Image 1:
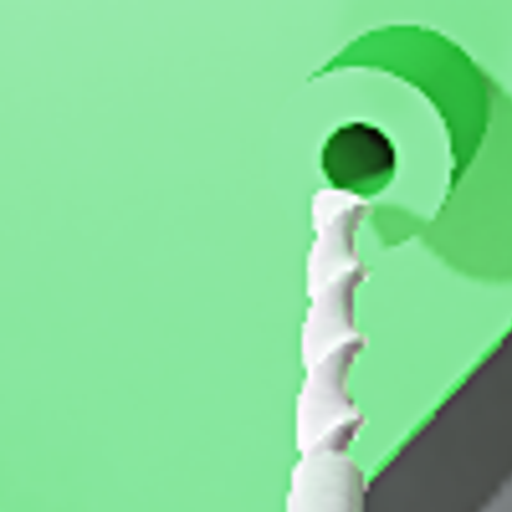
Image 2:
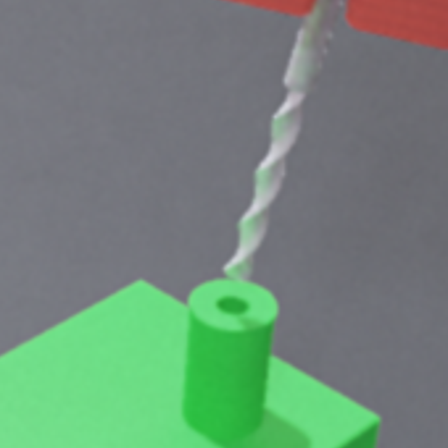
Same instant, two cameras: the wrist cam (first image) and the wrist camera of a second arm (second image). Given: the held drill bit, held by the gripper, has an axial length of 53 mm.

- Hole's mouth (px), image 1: (358, 160)
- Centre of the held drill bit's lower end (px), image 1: (343, 203)
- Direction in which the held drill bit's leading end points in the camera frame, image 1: [0.05, -0.42, 0.91]
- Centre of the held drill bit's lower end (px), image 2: (236, 275)
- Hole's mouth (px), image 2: (232, 305)
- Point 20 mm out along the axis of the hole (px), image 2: (246, 159)
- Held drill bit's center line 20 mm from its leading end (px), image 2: (277, 150)
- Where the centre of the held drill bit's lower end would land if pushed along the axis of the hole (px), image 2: (233, 311)
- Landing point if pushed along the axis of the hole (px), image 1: (359, 184)

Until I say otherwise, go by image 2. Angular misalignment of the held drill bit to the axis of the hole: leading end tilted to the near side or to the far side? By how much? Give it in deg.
11.6° to the far side

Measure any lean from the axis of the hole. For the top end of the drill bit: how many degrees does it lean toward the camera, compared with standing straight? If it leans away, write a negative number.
+11.6°

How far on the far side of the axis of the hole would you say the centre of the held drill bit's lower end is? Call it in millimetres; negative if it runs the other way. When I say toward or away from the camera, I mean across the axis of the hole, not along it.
-1

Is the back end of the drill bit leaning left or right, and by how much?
Right, 8.8°
